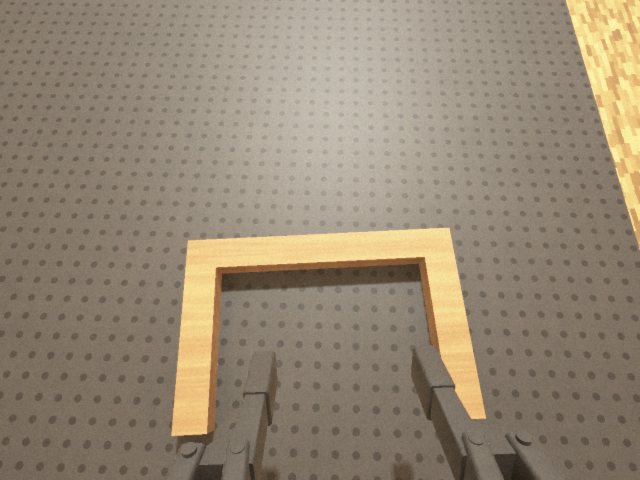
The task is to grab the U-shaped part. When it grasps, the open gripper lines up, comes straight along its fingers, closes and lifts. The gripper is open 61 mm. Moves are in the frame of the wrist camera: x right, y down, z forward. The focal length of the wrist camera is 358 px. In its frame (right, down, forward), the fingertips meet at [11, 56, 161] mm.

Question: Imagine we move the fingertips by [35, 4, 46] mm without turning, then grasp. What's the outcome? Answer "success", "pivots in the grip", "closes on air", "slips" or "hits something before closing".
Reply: hits something before closing
